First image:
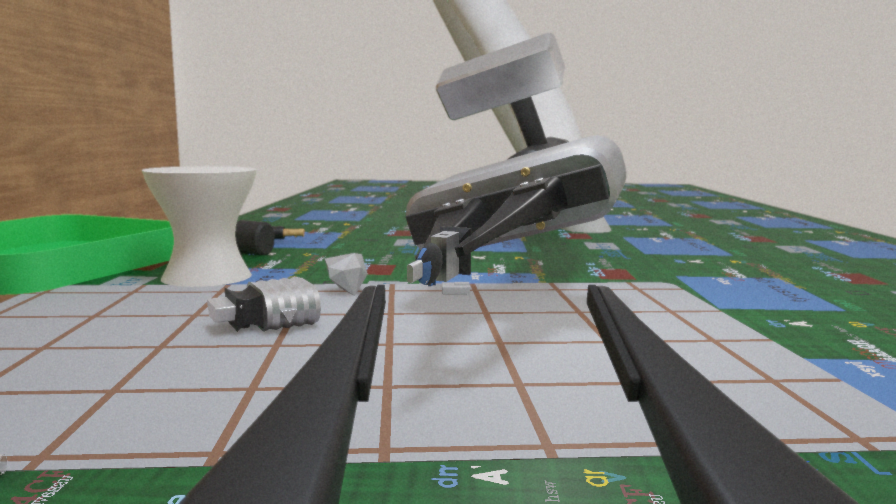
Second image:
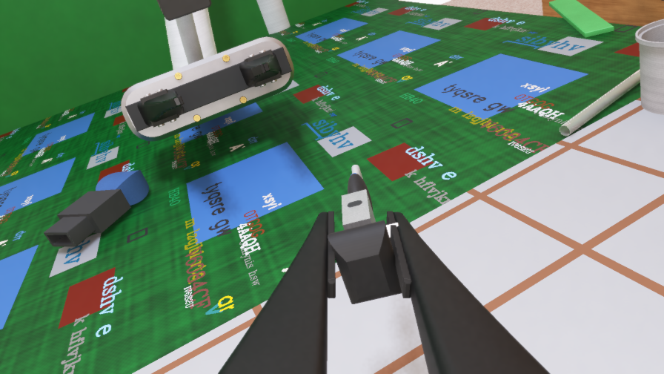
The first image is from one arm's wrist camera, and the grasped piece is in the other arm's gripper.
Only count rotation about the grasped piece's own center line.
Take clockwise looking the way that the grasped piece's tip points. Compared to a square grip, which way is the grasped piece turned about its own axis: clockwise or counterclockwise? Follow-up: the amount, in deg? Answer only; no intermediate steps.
17° counterclockwise
